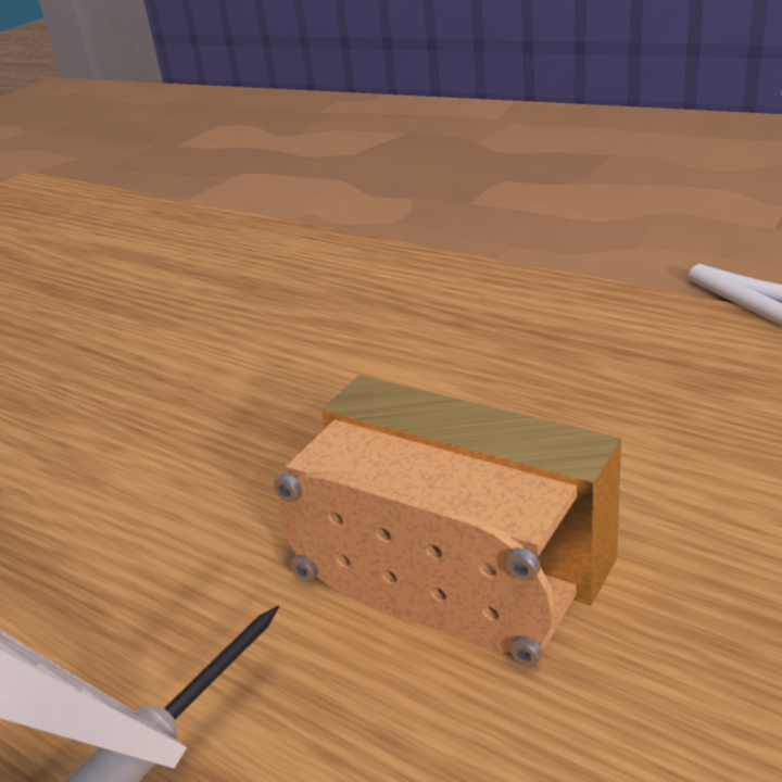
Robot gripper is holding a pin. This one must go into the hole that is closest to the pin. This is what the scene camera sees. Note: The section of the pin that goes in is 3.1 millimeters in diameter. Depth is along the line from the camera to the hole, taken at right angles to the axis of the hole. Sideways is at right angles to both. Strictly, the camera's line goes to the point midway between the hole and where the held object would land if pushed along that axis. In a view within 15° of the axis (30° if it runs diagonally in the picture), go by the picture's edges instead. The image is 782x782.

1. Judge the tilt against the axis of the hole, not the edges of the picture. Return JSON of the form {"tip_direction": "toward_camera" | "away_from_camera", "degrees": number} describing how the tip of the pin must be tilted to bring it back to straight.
{"tip_direction": "away_from_camera", "degrees": 6}

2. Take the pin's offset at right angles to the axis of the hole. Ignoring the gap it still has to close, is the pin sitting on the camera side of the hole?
No

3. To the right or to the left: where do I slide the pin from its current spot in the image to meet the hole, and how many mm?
To the left, 4 mm

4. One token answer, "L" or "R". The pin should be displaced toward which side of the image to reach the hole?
L

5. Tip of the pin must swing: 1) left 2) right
1

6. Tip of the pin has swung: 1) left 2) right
2
